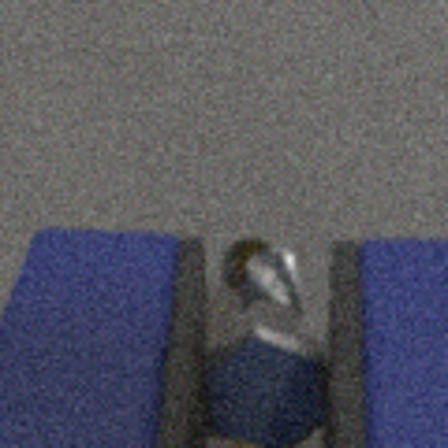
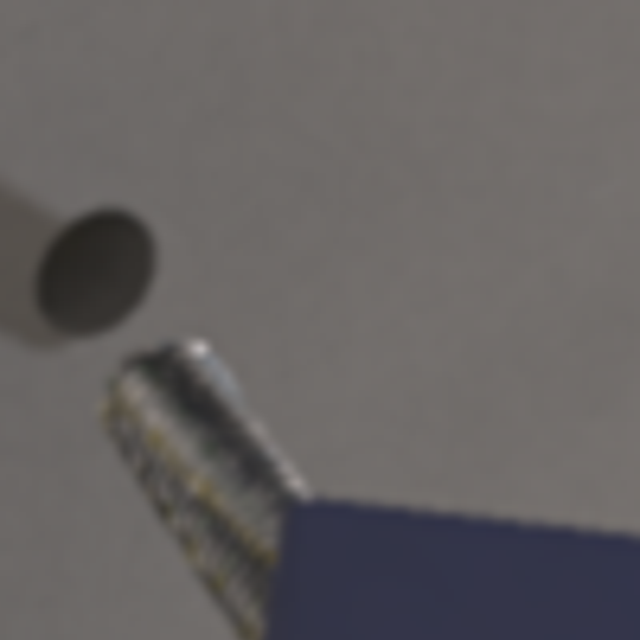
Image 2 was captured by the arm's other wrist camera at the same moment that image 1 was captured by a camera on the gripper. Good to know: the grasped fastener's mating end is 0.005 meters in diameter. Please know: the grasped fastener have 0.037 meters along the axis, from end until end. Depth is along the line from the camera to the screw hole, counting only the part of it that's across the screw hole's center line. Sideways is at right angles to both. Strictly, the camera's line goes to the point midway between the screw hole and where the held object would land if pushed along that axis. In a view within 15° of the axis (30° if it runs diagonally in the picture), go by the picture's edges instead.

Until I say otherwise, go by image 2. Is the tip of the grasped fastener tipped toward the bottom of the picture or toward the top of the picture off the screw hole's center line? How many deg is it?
13 deg up

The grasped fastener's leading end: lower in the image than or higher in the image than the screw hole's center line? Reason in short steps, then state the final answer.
Tip at (157, 390), screw hole at (97, 273)
Gap along the axis ≈ 5.0 mm
Pushed straight in, it lands at (90, 340)
Its miss has a component of 57.9 px toward the bottom of the picture
Scale that way ≈ 25.97 px/mm
Offset = 57.9 / 25.97 = 2.2 mm
Answer: Lower

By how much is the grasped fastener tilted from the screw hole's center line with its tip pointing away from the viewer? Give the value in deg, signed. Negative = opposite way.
1

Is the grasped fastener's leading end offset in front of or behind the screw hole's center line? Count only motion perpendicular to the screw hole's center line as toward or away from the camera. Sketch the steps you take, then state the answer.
Tip at (157, 390), screw hole at (97, 273)
Gap along the axis ≈ 5.0 mm
Pushed straight in, it lands at (90, 340)
Its miss has a component of 34.5 px away from the viewer
Scale that way ≈ 20.06 px/mm
Offset = 34.5 / 20.06 = 1.7 mm
Answer: Behind
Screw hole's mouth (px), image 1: (250, 267)
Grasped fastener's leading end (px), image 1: (272, 274)
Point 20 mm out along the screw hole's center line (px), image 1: (206, 275)
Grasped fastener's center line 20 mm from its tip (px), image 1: (269, 330)
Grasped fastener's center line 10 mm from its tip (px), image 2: (260, 546)
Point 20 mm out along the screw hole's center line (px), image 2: (394, 486)
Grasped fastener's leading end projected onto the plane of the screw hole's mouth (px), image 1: (280, 272)

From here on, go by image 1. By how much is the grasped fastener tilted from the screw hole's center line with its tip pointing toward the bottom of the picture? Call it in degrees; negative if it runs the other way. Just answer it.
-10

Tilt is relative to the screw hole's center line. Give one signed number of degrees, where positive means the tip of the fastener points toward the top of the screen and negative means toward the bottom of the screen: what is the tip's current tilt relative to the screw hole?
10
